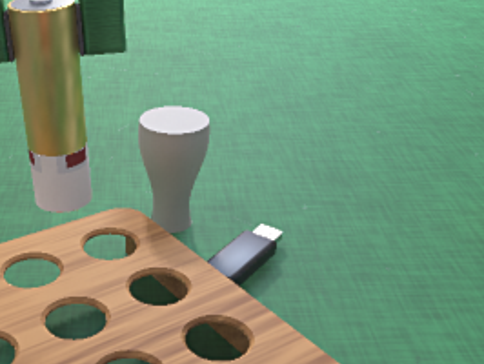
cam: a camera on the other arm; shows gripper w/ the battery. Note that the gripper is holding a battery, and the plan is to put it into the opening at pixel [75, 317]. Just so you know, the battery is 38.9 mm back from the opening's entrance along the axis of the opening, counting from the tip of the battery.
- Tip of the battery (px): (63, 198)
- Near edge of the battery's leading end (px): (64, 213)
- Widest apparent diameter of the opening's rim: 63 px
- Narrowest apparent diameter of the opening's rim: 39 px
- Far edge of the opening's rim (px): (74, 298)
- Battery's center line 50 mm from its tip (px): (48, 65)
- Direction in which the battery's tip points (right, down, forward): [0.06, 0.80, 0.59]
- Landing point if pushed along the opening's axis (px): (69, 284)
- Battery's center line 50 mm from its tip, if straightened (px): (55, 64)
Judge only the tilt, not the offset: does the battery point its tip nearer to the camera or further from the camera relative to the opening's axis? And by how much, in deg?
Further, 1°
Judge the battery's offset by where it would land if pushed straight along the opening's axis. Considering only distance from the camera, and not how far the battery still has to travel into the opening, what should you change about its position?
Move it closer to the camera
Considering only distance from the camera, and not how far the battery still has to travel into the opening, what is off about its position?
It is too far from the camera
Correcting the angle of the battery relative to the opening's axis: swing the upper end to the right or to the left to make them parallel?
Right
